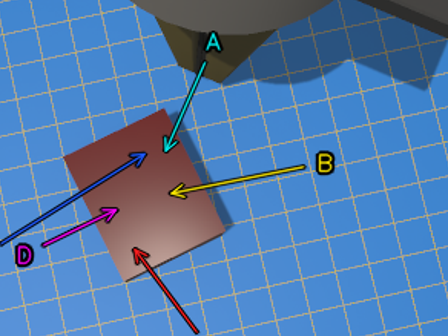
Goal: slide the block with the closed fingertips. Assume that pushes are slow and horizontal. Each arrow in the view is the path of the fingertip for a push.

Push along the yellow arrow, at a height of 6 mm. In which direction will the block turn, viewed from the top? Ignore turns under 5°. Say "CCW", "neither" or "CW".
neither

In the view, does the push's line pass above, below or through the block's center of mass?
Through it

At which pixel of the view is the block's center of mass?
[145, 198]

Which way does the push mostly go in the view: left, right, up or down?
left
